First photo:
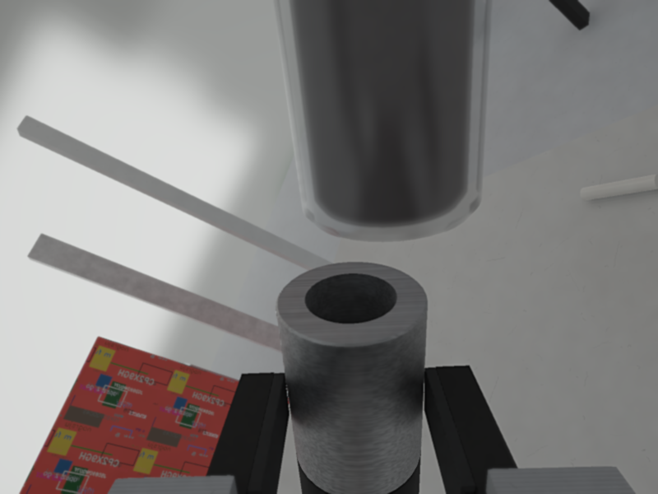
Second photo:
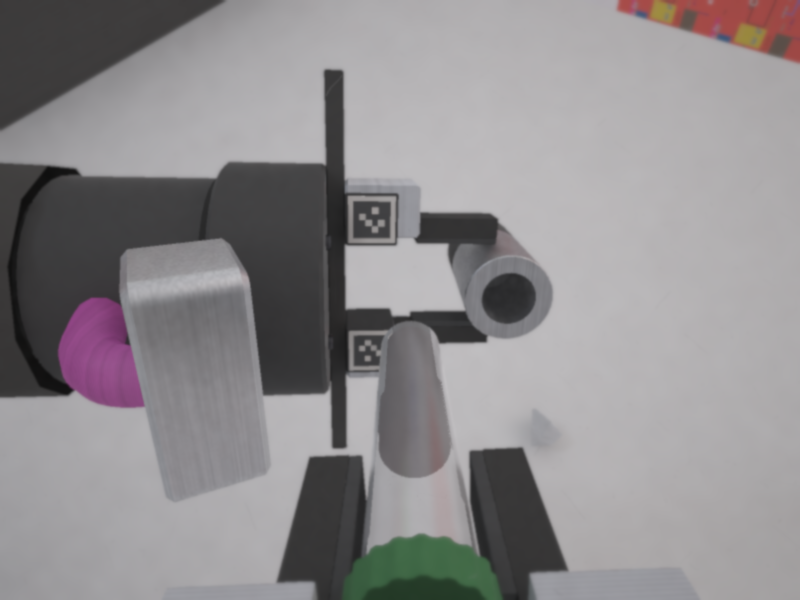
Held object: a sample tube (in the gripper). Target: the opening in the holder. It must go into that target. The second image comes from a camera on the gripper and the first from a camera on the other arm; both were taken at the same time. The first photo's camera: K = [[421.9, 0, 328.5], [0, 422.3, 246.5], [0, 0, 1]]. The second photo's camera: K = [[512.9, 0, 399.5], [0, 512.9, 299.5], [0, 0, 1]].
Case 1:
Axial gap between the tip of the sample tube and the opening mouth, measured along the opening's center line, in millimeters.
30.0 mm

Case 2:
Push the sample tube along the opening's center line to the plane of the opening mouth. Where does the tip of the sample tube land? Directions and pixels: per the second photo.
x=408, y=307

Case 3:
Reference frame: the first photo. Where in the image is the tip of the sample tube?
x=389, y=207

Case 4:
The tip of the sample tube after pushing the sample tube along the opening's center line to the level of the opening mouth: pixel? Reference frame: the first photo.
x=389, y=439

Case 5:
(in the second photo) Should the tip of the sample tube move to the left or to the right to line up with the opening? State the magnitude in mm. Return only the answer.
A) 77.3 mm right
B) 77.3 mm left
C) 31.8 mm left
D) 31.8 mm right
D

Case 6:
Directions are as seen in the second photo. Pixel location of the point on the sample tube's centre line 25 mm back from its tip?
x=412, y=390

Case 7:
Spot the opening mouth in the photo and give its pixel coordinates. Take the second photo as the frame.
x=508, y=298

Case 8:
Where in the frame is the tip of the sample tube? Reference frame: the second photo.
x=410, y=347

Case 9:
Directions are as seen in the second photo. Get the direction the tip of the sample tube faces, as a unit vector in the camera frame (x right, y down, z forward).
[0.00, -0.30, 0.95]

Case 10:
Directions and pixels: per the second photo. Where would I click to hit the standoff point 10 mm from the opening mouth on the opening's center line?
x=515, y=309

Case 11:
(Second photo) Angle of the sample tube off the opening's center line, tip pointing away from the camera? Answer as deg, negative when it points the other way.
2

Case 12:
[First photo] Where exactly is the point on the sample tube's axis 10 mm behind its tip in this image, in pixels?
x=384, y=91

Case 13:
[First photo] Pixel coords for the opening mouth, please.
x=350, y=296

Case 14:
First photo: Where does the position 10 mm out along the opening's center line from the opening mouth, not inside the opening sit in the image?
x=348, y=249

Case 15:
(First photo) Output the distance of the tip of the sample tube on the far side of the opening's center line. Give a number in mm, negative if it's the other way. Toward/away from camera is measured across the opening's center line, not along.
-32.2

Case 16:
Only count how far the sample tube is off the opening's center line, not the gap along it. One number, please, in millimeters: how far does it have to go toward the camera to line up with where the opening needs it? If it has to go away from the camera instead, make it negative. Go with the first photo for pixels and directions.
-32.2 mm
